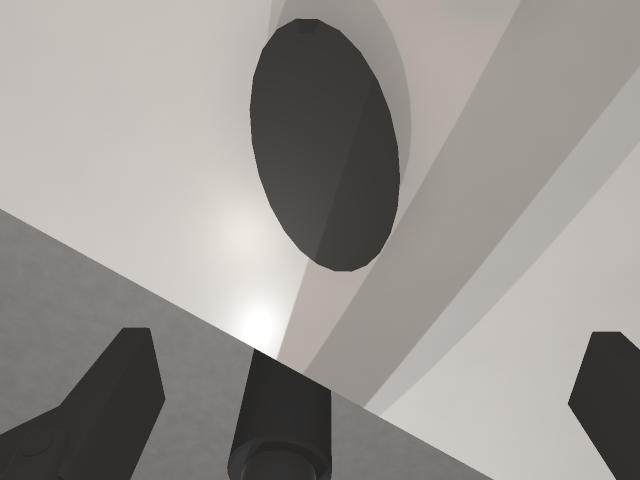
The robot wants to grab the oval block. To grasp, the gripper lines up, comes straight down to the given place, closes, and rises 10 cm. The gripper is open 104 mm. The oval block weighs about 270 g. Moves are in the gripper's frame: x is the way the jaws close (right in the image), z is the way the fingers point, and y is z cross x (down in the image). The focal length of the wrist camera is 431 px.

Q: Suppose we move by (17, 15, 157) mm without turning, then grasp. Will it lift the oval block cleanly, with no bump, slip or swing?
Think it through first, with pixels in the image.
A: Open fingertips: (284, 198) and (461, 198)
Their height above the table: 22 mm
Way in: a finger hits the oval block at (282, 226).
Answer: No.

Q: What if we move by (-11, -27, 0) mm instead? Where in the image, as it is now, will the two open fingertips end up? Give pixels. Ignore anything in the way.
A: (86, 272) and (558, 275)

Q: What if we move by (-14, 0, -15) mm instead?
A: (68, 414) and (548, 419)

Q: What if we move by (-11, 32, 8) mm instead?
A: (151, 427) and (499, 431)

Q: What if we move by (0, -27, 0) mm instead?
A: (137, 272) and (611, 274)

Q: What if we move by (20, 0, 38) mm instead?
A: (259, 284) and (579, 286)

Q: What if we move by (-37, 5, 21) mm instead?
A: (62, 326) and (410, 329)

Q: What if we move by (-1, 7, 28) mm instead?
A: (190, 322) and (523, 324)
